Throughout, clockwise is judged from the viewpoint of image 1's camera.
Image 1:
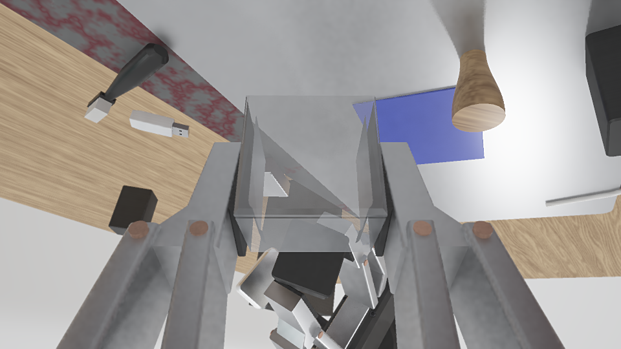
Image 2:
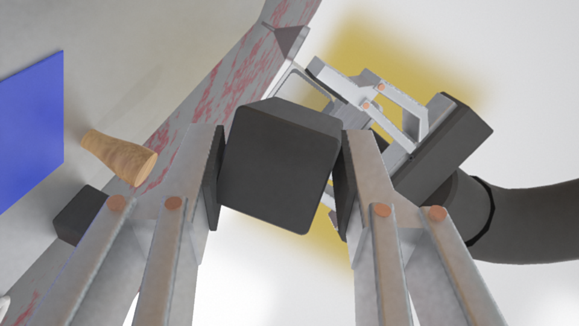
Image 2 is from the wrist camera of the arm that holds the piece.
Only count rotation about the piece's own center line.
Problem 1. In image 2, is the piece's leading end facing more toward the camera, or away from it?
away
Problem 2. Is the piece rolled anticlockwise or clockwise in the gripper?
anticlockwise
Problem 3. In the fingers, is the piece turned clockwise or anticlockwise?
anticlockwise
